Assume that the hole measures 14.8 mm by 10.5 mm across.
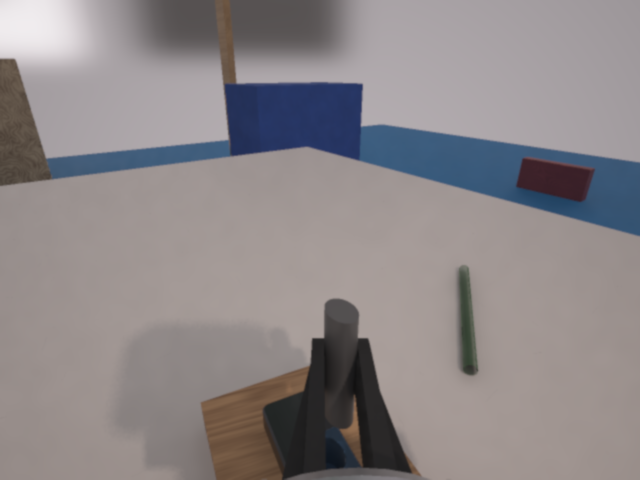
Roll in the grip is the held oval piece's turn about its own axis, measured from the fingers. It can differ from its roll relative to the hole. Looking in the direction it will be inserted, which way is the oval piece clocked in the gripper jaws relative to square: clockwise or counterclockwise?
Counterclockwise

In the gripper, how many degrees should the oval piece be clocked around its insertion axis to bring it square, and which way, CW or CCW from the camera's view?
25° CW

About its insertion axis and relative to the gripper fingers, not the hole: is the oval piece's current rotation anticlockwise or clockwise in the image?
anticlockwise

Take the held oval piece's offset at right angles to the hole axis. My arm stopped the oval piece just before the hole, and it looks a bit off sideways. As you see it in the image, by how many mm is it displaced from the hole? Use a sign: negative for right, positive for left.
-2.5 mm

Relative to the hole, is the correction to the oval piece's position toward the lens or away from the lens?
Toward the lens
